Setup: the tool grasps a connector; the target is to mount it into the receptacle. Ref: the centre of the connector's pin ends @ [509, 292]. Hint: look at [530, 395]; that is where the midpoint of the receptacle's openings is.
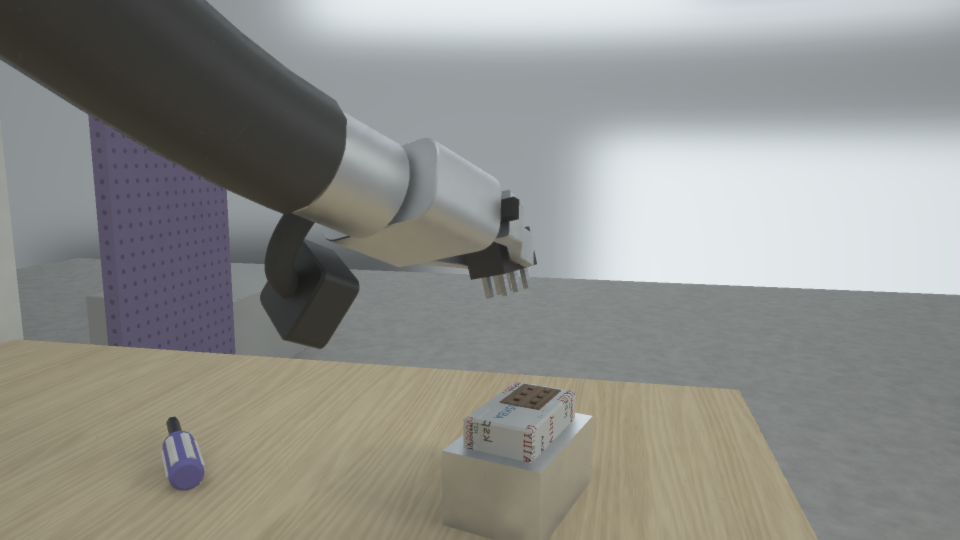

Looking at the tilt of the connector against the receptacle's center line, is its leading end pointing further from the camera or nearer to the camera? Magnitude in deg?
6° nearer
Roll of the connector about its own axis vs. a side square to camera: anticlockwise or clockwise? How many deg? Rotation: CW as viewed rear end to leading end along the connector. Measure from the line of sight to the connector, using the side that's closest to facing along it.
34° clockwise
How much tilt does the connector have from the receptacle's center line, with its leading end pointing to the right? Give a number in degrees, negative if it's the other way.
13
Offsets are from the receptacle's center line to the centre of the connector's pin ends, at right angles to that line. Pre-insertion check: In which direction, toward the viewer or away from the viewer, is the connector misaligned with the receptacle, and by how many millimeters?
Toward the viewer, 39.6 mm
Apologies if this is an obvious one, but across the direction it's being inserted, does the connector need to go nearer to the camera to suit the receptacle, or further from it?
further
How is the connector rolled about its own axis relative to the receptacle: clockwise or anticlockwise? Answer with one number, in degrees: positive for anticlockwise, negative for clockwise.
-8
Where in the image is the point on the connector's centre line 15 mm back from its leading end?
[503, 268]
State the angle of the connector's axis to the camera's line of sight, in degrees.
85
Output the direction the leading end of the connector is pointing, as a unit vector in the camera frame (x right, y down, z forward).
[0.21, 0.98, 0.04]
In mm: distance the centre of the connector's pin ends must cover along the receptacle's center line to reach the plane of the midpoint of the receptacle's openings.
78.9 mm
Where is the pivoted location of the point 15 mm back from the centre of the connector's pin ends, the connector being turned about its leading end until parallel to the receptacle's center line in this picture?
[509, 268]
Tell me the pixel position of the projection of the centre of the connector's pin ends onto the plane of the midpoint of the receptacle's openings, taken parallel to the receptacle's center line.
[507, 416]
